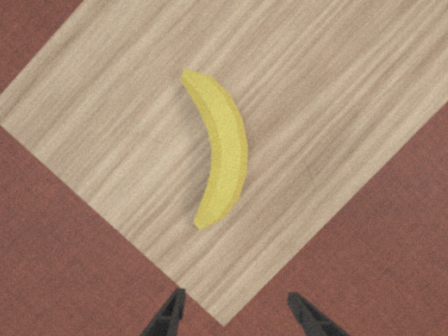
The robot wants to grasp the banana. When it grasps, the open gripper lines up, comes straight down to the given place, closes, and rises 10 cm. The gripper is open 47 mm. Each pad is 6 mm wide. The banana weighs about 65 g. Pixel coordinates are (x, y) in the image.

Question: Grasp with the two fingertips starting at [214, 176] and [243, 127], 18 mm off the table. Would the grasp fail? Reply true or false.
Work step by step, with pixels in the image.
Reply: Way in: a finger hits the banana at [216, 178].
Answer: true
